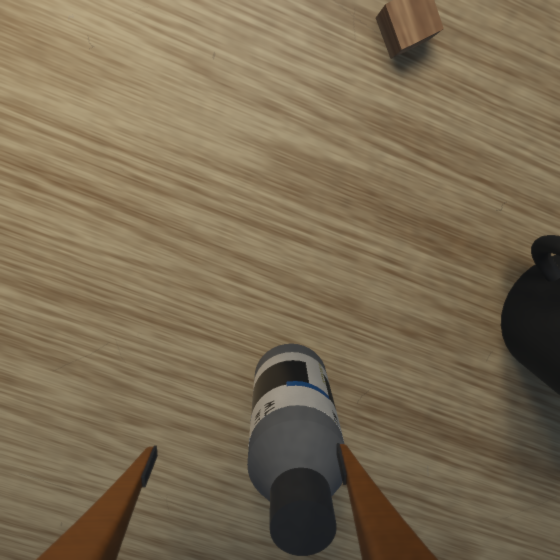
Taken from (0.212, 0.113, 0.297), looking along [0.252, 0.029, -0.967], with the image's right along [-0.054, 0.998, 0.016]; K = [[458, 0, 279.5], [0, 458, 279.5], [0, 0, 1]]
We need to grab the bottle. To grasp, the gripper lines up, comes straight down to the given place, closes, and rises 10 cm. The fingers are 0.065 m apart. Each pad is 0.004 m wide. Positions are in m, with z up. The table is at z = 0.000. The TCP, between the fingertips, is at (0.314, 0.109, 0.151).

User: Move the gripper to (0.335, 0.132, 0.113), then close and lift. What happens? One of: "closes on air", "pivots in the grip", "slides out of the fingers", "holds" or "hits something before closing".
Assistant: closes on air

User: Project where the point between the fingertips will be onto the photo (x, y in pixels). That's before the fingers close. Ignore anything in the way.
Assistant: (299, 440)

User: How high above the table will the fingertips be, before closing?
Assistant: 0.113 m

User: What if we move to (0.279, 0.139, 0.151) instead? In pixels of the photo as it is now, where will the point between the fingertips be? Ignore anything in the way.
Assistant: (337, 364)

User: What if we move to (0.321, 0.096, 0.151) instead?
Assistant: (209, 464)
